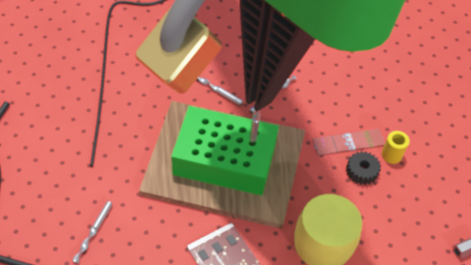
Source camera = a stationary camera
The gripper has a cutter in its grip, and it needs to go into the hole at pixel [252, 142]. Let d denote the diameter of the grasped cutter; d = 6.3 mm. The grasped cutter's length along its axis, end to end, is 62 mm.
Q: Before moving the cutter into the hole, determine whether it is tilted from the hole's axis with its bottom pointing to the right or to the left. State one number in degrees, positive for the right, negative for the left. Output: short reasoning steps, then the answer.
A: Bottom at (252, 139)
30 mm back along its center line: (256, 117)
If it were straight, that would be at (255, 117)
The difference has a component of 0.4 px to the right
At about 1.27 px/mm, that's 0.4 / 1.27 = 0.3 mm
Its top leans asin(0.3 / 30) = 1° that way, so its bottom points to the left
Answer: -1
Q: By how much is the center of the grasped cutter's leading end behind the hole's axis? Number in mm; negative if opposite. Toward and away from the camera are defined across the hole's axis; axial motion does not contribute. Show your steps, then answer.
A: Bottom at (252, 139), hole at (252, 142)
Gap along the axis ≈ 23.0 mm
Pushed straight in, it lands at (250, 154)
Its miss has a component of 12.0 px toward the viewer
Scale that way ≈ 0.96 px/mm
Offset = 12.0 / 0.96 = 12.5 mm
Answer: -12.5
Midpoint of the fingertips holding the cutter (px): (258, 102)
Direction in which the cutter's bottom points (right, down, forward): [-0.03, 0.49, 0.87]
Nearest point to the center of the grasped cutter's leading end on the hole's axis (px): (254, 127)
